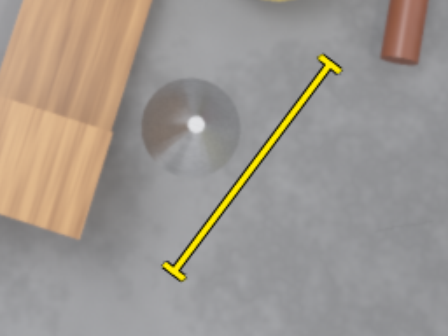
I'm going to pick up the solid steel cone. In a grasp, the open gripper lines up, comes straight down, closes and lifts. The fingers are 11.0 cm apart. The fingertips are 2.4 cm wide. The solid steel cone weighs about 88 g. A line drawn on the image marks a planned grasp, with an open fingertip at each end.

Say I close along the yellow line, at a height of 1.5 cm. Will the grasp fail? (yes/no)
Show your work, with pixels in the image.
Open fingertips: (174, 271) and (329, 64)
Way in: clear.
Between the pads: nothing. They close 1.0 cm to the side of it.
Answer: yes
